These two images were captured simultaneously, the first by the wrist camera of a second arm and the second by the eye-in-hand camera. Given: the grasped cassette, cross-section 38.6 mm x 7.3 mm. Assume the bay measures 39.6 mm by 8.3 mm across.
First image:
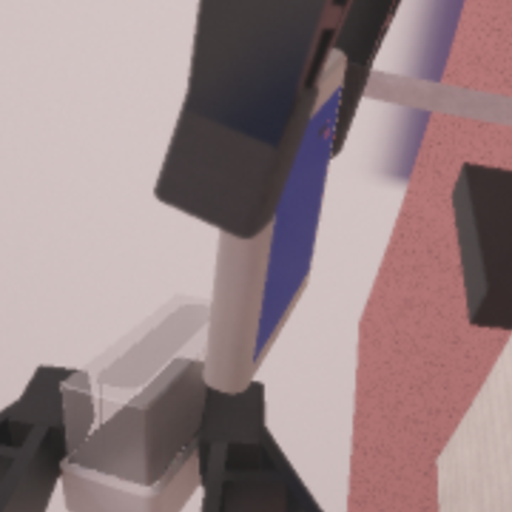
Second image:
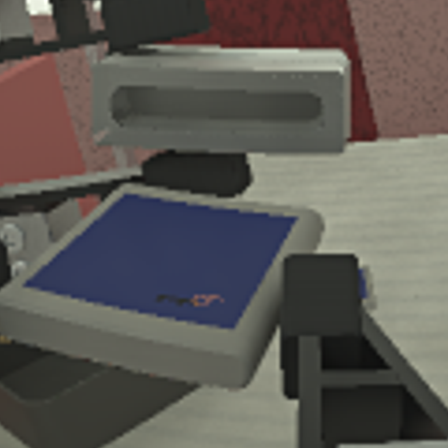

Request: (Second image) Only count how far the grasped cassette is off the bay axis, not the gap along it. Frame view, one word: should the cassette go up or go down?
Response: up
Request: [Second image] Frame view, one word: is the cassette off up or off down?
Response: down
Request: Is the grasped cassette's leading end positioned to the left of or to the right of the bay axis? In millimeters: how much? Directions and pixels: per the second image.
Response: Right, 0.9 mm
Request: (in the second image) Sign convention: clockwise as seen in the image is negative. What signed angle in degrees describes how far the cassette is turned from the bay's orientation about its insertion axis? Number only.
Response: -2
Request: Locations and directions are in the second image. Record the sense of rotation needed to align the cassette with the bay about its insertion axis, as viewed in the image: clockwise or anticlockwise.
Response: anticlockwise
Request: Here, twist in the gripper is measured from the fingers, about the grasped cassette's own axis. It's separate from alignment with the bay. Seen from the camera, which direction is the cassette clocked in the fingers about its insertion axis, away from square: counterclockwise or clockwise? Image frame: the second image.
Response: clockwise
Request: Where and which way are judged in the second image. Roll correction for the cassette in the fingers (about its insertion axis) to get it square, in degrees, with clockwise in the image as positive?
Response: -2°
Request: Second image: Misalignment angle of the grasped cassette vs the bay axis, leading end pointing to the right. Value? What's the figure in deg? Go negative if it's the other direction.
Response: 12
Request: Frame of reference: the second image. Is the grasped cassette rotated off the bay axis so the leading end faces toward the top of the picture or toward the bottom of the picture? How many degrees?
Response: Up, 9°
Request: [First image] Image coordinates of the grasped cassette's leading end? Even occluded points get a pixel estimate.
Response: (261, 328)
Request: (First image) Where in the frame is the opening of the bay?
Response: (163, 341)
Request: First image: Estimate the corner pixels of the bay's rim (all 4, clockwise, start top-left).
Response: (91, 379), (185, 301), (222, 308), (136, 392)
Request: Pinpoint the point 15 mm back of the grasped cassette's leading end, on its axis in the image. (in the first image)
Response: (271, 261)
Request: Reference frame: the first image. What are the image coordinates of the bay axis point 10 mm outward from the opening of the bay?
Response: (163, 293)
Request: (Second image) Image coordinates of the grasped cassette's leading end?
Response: (218, 213)
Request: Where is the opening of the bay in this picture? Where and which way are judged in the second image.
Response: (215, 111)
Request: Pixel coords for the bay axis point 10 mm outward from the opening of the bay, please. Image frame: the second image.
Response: (209, 120)
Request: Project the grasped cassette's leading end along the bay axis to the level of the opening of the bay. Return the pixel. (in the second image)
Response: (221, 205)
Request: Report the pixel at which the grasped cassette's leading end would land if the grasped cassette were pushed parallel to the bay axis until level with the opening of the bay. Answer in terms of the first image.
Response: (260, 356)
